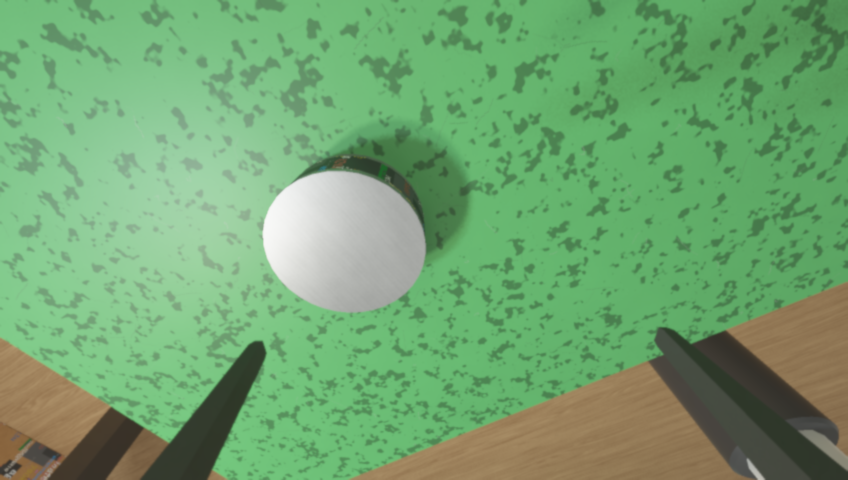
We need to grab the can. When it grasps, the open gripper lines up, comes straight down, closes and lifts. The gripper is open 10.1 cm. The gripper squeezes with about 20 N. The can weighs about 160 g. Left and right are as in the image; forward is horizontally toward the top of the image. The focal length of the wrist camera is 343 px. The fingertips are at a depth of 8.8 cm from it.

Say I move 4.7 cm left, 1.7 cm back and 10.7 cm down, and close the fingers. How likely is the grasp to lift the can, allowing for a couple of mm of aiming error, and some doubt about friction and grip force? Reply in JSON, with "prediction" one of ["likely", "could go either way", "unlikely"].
{"prediction": "likely"}

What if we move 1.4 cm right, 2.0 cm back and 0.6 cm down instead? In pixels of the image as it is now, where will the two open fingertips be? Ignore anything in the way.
(334, 380) and (669, 369)

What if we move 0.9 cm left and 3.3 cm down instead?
(275, 276) and (570, 267)
